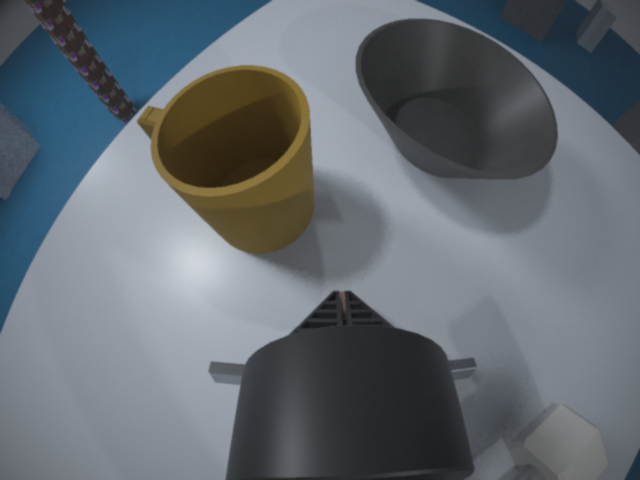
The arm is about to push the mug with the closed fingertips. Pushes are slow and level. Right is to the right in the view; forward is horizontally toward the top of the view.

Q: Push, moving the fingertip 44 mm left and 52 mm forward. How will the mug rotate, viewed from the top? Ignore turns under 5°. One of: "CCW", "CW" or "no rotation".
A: no rotation

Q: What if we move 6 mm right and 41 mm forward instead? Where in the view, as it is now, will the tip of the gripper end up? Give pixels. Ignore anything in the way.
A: (351, 221)

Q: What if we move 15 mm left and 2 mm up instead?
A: (312, 294)
